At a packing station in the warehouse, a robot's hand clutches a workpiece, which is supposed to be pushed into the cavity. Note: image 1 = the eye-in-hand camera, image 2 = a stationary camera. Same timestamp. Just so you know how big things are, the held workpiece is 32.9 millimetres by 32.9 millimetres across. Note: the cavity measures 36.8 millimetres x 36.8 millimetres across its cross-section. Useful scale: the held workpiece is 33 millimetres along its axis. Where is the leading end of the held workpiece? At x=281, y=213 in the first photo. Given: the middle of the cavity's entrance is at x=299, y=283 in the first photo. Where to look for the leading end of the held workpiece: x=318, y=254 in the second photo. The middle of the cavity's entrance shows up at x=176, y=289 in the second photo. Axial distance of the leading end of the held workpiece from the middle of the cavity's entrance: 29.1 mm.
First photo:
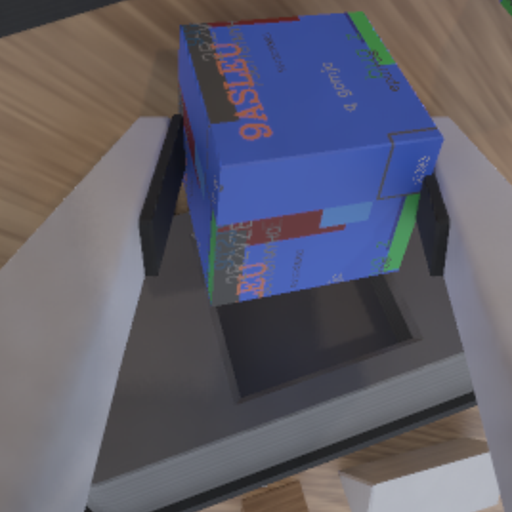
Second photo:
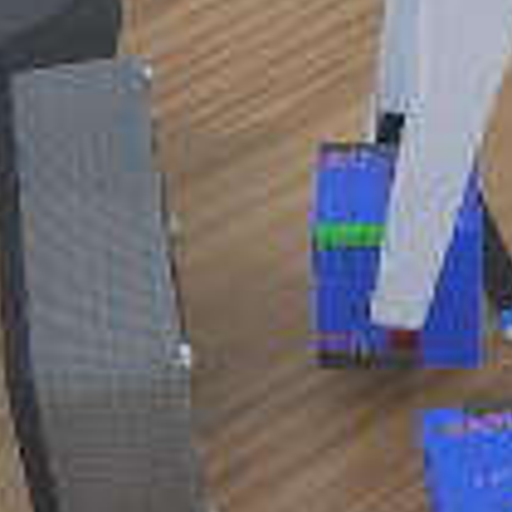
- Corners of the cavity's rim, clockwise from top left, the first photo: x=197, y=237, x=347, y=193, x=413, y=334, x=240, y=395

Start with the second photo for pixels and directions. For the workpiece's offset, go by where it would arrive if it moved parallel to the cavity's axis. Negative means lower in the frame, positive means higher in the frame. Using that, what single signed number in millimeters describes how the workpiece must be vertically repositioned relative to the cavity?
-2 mm

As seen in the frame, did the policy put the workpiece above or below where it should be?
Above

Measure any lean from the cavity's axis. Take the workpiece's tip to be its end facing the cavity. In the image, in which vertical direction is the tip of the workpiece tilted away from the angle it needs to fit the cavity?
Up

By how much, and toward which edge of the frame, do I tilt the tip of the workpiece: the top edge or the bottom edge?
8.7° toward the bottom edge
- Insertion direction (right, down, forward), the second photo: [-0.97, 0.16, -0.20]
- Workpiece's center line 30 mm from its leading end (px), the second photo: x=465, y=252
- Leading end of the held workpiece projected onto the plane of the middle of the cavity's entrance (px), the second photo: x=175, y=279

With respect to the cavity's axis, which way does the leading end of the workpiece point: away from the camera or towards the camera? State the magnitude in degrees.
Away, 4.9°

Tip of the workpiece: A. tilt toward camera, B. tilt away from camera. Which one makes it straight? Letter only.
A

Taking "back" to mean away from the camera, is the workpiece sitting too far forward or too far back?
too far back
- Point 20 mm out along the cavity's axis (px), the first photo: x=298, y=234
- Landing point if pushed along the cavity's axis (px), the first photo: x=286, y=288

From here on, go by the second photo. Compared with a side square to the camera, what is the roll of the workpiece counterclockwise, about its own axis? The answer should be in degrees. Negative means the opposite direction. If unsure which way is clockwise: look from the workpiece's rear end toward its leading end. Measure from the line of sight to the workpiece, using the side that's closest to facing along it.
35.1

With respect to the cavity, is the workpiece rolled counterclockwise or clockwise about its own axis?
Clockwise
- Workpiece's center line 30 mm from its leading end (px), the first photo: x=301, y=90

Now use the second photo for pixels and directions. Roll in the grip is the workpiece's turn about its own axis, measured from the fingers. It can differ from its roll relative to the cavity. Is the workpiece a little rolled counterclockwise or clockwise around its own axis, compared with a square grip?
Counterclockwise
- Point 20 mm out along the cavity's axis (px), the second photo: x=275, y=272
